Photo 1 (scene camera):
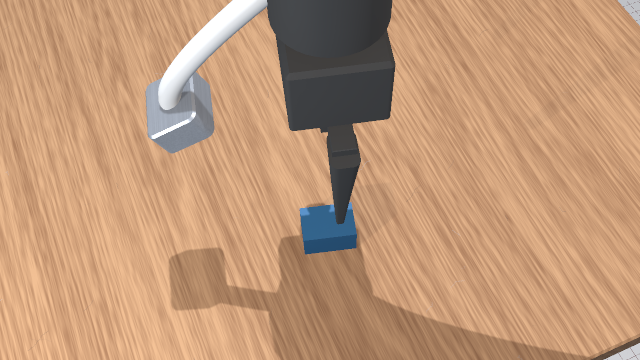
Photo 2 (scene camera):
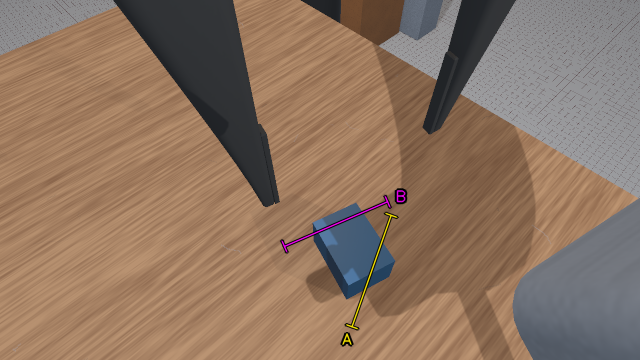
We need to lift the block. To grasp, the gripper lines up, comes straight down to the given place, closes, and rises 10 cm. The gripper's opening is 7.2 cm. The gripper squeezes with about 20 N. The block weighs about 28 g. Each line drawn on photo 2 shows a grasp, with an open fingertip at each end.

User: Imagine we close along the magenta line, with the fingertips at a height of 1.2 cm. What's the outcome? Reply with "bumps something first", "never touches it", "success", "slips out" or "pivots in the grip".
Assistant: success

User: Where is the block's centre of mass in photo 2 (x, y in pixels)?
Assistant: [351, 250]
